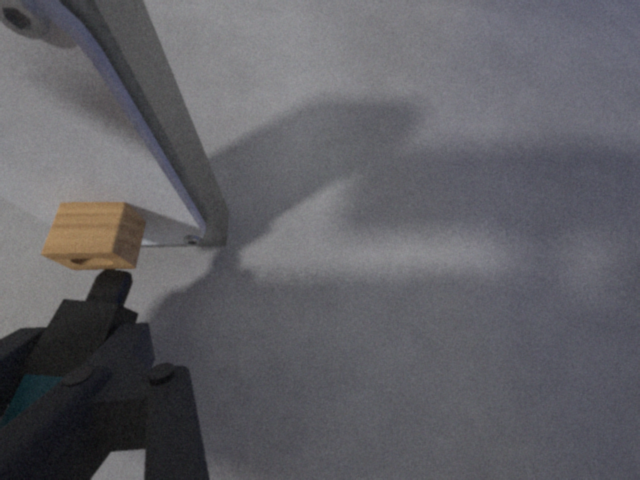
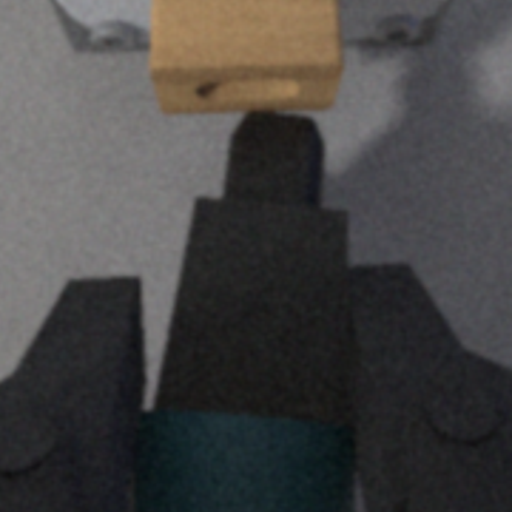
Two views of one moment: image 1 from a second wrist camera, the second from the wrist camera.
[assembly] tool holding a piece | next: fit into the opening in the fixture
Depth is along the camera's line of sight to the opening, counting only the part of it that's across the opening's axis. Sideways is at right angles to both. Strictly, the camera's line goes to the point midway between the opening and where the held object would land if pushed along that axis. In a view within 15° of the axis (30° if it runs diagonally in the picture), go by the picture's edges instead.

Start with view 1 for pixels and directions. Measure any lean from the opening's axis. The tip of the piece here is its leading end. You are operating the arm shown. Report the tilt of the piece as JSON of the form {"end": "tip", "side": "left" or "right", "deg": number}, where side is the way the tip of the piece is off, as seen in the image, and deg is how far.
{"end": "tip", "side": "right", "deg": 7}
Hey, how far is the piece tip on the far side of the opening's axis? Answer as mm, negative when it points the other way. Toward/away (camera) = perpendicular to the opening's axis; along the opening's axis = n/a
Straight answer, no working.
4
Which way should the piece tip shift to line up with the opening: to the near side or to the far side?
Near side
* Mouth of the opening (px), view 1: x=91, y=261
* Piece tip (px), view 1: x=118, y=271
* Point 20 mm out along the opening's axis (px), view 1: x=68, y=340
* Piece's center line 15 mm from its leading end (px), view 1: x=95, y=324
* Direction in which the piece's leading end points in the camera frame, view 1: [0.08, -0.89, 0.46]
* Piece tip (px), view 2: x=280, y=119
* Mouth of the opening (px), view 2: x=247, y=90
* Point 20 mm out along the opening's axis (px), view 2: x=253, y=313
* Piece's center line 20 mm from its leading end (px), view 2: x=259, y=325
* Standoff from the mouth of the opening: 1 mm
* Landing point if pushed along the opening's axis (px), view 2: x=280, y=113
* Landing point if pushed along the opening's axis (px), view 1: x=118, y=269
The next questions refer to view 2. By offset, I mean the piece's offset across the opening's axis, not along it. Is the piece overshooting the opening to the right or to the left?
right
